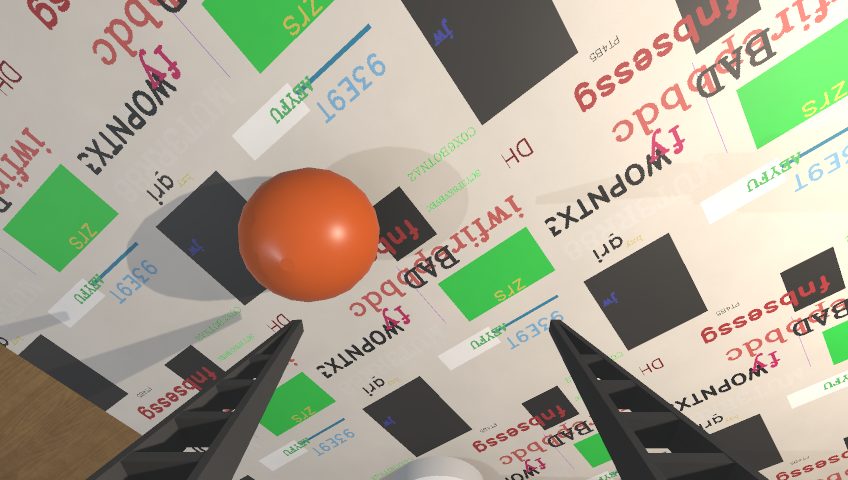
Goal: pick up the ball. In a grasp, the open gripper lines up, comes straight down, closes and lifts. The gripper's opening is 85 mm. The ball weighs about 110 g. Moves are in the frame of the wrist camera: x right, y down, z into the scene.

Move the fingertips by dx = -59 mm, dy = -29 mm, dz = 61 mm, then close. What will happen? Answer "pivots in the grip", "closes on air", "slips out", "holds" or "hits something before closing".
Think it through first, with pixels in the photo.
Open fingertips: [235, 241] and [394, 241]
Their height above the table: 39 mm
Way in: clear.
The fingers overlap it by 32 mm from their tips.
Width at the pads: 70 mm
Once gripped, the pads press on it about 15° from head-on.
Weight: about 110 g
Center of mass: [313, 234], 2 mm horizontally from the middle of where it's gripped
The pads can hold that.
Answer: holds
